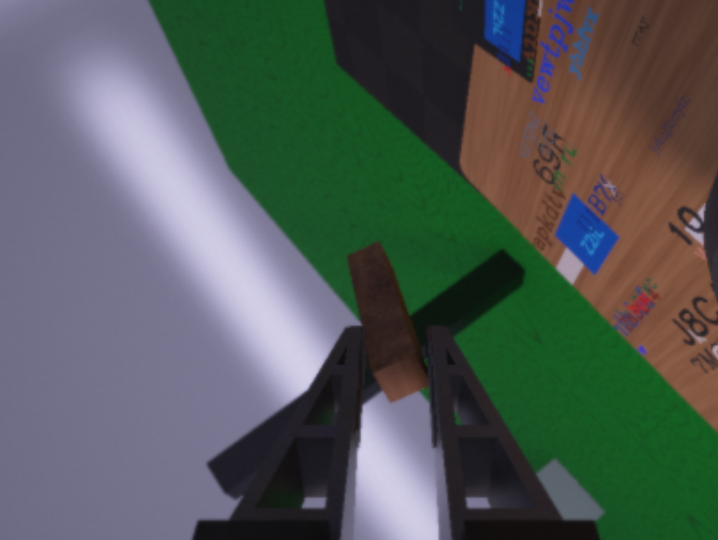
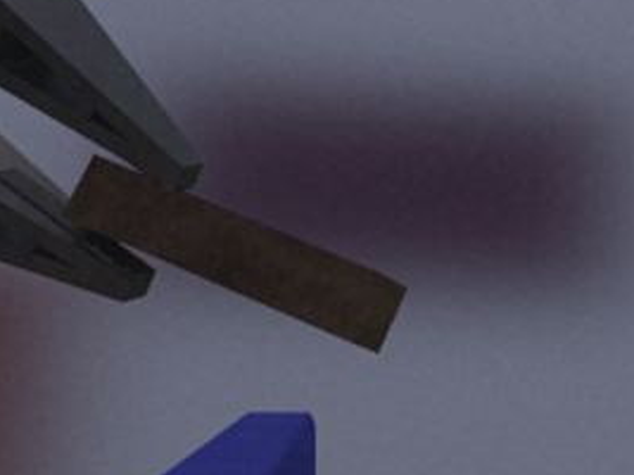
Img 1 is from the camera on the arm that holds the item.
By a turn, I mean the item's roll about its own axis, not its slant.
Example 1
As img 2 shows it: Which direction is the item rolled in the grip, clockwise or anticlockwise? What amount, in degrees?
23.2° clockwise

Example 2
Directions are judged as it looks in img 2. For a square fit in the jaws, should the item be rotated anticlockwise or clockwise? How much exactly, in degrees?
23.2° anticlockwise

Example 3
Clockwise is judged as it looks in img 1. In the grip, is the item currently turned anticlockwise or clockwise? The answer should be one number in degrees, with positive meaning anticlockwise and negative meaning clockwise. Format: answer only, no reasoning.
23.2

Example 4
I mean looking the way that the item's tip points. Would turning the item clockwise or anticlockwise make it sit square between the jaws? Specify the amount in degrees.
23.2° clockwise
